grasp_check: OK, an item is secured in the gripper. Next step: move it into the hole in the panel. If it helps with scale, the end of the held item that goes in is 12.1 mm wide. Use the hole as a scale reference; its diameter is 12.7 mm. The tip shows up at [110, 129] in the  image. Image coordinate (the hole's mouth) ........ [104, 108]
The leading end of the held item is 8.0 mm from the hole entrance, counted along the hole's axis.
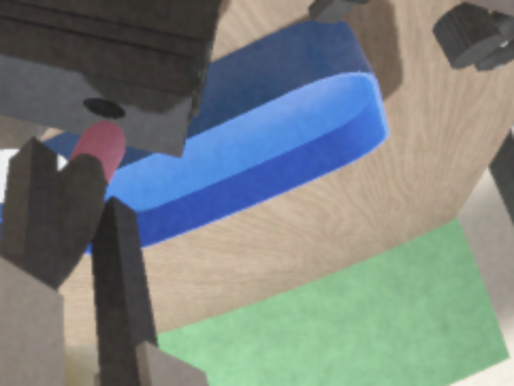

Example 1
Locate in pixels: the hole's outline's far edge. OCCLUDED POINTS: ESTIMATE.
[101, 116]
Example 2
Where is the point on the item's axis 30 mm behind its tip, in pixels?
[61, 225]
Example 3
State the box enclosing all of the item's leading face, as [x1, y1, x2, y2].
[97, 120, 123, 137]
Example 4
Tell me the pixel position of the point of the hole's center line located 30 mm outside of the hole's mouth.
[73, 207]
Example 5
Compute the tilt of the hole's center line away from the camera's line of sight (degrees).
67°
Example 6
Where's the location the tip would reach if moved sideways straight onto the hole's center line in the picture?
[96, 133]
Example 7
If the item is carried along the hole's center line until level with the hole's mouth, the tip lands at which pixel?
[118, 103]
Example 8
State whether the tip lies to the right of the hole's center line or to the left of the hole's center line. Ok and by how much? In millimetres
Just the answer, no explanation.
Right, 3.4 mm
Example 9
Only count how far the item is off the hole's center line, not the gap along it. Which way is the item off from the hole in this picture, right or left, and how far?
Right, 3.4 mm
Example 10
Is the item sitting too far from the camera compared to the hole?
No
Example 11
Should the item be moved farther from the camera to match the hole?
Yes
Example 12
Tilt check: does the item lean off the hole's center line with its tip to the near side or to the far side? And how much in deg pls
Far side, 4°
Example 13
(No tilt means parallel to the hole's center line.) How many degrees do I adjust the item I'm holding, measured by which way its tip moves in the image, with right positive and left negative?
-9°
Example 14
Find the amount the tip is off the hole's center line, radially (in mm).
7.5 mm
